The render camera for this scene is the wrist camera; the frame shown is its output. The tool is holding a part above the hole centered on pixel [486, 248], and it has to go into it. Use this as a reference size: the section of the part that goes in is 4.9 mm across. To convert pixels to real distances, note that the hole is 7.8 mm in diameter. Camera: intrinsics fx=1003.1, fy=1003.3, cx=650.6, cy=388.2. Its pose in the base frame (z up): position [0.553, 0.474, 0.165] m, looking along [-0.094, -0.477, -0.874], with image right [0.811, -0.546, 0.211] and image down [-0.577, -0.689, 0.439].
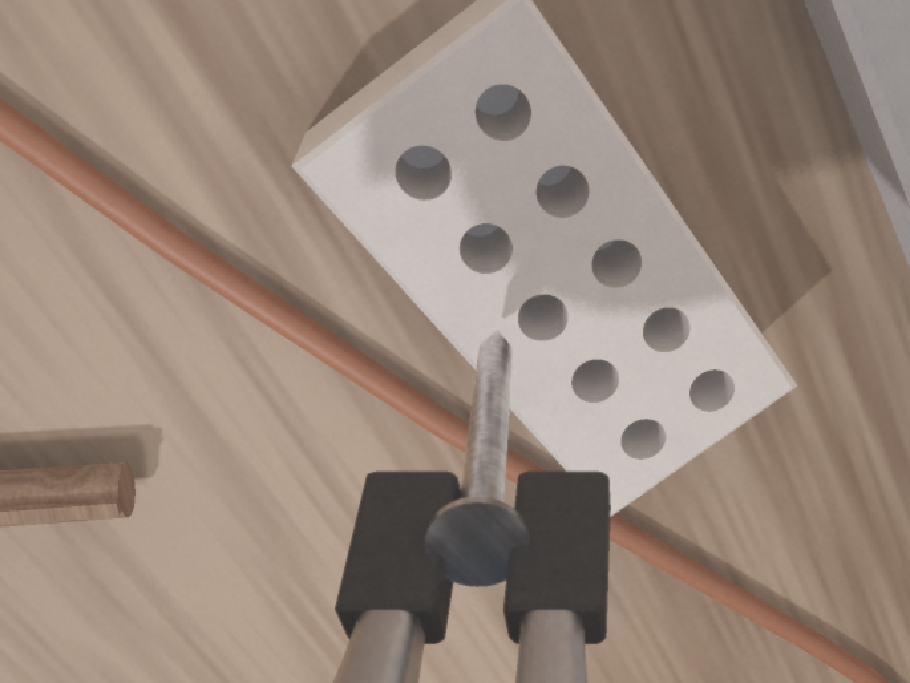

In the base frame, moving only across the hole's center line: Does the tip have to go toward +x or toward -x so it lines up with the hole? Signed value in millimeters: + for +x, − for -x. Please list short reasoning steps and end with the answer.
Move to the right ≈ 0.8 mm, along [0.89, -0.46, 0.00]
Move further from the camera ≈ -12.2 mm, along [-0.46, -0.89, 0.00]
x: 0.8 × 0.89 + -12.2 × -0.46 = 6.3 mm
So: 6.3

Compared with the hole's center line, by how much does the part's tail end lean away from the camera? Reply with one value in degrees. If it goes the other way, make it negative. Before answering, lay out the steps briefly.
Tip at (497, 331)
50 mm back along its center line: (479, 526)
If it were straight, that would be at (533, 514)
The difference has a component of 2.2 px further from the camera
At about 7.85 px/mm, that's 2.2 / 7.85 = 0.3 mm
Its tail end leans asin(0.3 / 50) = 0° that way
So: 0

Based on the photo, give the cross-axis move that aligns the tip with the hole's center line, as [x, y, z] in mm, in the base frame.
[6.3, 10.5, 0.0]

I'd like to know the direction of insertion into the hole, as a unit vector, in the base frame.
[0.00, 0.00, -1.00]

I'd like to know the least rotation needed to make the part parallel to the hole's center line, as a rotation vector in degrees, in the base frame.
[3, 6, 0]

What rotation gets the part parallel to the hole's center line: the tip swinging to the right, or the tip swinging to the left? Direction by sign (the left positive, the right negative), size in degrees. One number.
7

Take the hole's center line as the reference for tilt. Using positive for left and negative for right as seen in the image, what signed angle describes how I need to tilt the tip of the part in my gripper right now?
7°

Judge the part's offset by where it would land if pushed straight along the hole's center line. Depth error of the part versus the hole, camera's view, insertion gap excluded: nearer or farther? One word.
farther

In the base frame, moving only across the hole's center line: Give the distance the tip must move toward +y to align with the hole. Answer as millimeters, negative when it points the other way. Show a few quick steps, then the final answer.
Move to the right ≈ 0.8 mm, along [0.89, -0.46, 0.00]
Move further from the camera ≈ -12.2 mm, along [-0.46, -0.89, 0.00]
y: 0.8 × -0.46 + -12.2 × -0.89 = 10.5 mm
So: 10.5

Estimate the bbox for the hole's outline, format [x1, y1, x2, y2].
[459, 223, 512, 273]

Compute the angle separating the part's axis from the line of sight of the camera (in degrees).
25

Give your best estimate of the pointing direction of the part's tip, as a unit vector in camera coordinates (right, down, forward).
[-0.10, -0.46, 0.88]

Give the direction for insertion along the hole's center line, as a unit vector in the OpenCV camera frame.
[-0.21, -0.44, 0.87]

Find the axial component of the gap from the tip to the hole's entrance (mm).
2.5

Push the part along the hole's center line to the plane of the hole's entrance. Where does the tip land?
(496, 325)
